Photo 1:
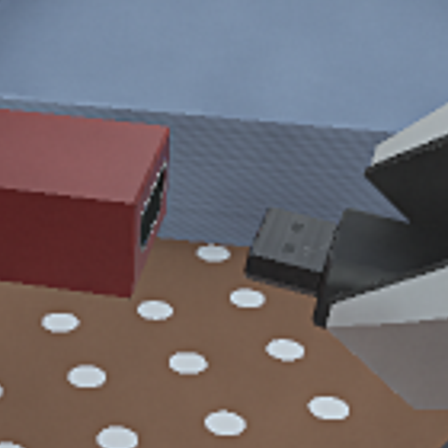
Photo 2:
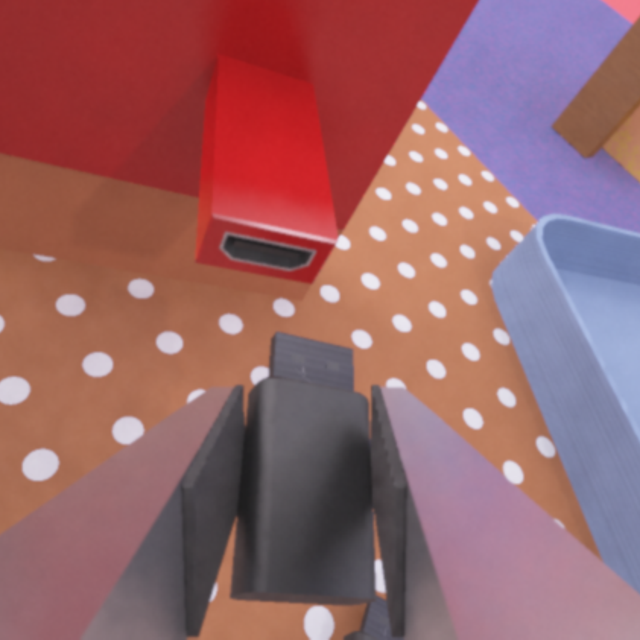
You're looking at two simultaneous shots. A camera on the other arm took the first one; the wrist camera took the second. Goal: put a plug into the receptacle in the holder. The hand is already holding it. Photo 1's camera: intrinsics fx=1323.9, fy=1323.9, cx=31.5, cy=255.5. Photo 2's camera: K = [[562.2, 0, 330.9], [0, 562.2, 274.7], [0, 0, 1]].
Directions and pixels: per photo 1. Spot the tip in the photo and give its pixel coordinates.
(254, 244)
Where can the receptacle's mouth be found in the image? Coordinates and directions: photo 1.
(152, 209)
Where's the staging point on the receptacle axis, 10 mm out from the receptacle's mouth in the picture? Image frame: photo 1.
(239, 219)
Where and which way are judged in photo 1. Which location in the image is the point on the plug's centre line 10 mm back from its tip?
(336, 266)
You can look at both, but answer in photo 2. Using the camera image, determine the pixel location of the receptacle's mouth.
(266, 253)
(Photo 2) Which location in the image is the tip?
(310, 345)
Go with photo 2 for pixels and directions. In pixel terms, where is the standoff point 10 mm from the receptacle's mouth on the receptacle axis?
(268, 300)
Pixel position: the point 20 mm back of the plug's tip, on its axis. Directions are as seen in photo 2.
(307, 463)
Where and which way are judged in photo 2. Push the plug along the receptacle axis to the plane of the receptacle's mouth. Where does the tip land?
(305, 293)
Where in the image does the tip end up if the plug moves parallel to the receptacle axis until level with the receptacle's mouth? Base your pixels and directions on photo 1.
(164, 233)
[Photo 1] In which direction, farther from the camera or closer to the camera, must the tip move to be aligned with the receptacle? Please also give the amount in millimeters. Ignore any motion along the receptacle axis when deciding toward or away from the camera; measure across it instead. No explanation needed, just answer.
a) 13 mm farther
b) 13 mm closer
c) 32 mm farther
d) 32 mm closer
b
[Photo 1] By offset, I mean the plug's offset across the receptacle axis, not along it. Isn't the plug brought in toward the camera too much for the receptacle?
No
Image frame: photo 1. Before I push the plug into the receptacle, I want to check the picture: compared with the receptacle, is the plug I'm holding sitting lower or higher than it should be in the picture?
lower
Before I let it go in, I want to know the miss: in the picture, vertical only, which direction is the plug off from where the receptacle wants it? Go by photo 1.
Down
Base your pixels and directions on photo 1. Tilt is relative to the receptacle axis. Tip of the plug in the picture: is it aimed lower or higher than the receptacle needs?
higher
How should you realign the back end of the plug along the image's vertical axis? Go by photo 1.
Tilt it up
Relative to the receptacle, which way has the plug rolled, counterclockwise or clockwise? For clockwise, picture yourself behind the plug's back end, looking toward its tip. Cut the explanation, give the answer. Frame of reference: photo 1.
Clockwise
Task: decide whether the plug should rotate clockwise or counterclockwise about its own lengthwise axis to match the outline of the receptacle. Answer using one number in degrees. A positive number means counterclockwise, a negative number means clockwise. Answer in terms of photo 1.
2.0
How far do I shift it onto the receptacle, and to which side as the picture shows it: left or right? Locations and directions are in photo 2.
6 mm to the left
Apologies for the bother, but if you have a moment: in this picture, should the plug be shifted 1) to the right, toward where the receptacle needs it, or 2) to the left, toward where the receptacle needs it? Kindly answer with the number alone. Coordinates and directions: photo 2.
2
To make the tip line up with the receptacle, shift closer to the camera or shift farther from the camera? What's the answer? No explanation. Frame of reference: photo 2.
Closer
